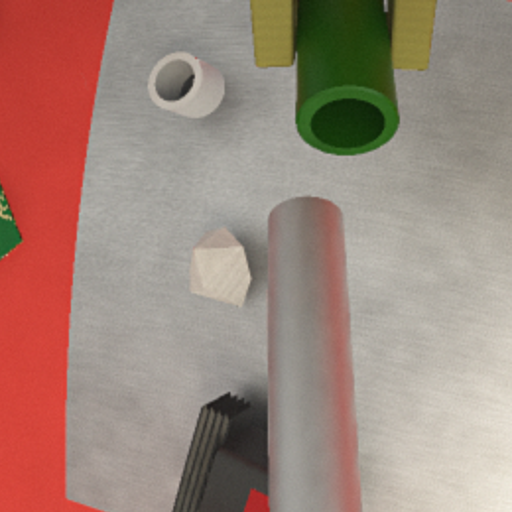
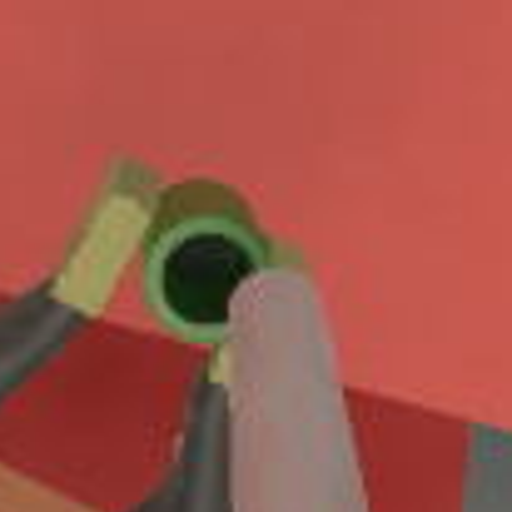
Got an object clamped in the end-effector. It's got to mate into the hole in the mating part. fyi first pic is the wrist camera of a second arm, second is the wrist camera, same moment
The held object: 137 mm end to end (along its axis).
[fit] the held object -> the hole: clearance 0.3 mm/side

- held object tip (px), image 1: (305, 220)
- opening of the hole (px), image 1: (347, 124)
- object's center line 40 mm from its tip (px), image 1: (315, 496)
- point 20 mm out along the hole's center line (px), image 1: (353, 227)
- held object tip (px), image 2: (275, 315)
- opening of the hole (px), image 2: (208, 279)
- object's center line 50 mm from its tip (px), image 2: (291, 447)
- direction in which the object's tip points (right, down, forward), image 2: [-0.02, -0.21, 0.98]
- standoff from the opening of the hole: 16.9 mm
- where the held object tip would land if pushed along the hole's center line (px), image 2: (266, 288)
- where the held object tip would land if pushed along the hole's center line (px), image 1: (305, 135)
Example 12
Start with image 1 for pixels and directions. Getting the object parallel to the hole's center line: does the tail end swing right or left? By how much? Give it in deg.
left, 1 degree
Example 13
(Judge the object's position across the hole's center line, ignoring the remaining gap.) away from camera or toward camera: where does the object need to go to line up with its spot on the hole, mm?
toward camera, 2.3 mm
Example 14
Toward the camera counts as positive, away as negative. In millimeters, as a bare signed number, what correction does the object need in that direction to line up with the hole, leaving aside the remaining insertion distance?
2.3
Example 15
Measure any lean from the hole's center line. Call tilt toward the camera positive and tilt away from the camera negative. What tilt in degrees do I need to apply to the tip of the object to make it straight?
+3°
